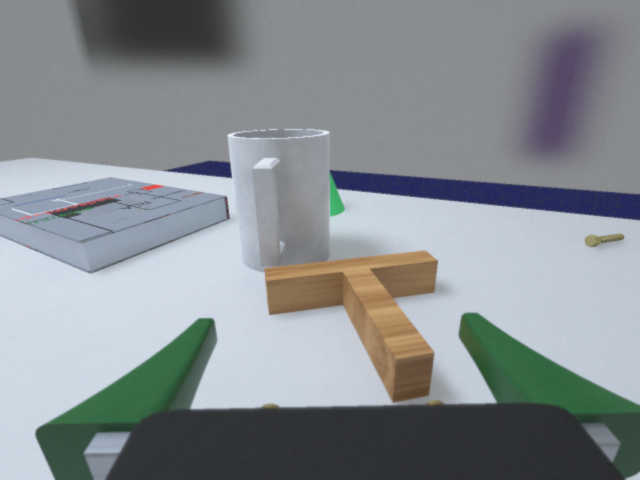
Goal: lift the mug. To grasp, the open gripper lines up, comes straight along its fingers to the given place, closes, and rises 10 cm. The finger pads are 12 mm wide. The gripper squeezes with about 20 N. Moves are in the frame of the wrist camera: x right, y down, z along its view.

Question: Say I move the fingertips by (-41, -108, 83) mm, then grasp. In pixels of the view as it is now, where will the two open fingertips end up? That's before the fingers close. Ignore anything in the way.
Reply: (189, 118) and (338, 115)

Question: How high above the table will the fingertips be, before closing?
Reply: 112 mm

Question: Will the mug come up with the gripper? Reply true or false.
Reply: false

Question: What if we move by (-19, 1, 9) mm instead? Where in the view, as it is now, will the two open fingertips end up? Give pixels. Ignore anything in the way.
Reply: (176, 326) and (404, 322)

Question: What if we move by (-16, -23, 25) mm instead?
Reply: (197, 264) and (401, 260)
